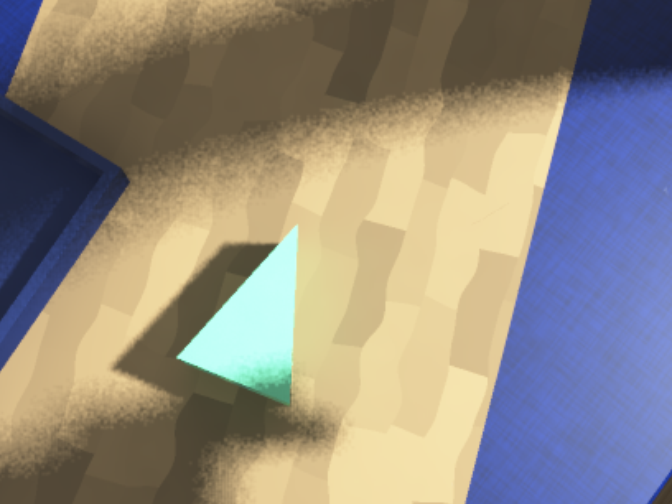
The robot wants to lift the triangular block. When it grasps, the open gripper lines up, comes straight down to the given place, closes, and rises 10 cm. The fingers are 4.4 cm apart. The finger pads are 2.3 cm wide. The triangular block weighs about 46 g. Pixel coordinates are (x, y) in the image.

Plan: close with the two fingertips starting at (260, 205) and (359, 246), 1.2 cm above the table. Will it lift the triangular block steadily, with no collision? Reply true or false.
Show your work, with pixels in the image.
Way in: clear.
The fingers overlap it by 2.3 cm from their tips.
Width at the pads: 0.2 cm
Once gripped, the pads press on it about 20° from head-on.
Weight: about 46 g
Center of mass: (256, 332), 4.0 cm horizontally from the middle of where it's gripped
The pads can hold that.
Answer: true
